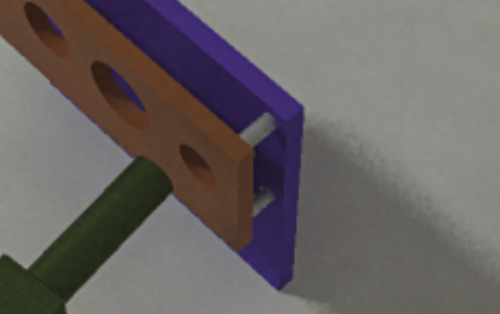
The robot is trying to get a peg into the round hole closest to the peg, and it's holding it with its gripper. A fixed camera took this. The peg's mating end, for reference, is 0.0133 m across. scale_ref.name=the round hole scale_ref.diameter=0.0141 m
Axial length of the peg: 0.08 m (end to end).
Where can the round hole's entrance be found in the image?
[197, 165]
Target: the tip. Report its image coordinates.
[154, 174]
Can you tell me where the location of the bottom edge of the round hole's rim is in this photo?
[213, 185]
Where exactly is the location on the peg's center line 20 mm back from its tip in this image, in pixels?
[104, 226]
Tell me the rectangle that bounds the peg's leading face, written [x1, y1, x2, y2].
[135, 156, 173, 193]
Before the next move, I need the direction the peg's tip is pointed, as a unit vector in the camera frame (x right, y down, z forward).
[0.64, -0.65, 0.41]
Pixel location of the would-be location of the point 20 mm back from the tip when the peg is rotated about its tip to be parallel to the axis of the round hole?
[98, 220]
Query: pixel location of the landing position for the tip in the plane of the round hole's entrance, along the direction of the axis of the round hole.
[183, 150]
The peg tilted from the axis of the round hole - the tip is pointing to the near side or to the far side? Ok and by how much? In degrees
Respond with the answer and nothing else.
3° to the far side
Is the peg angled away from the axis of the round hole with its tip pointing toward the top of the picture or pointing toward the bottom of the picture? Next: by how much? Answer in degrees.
6° up
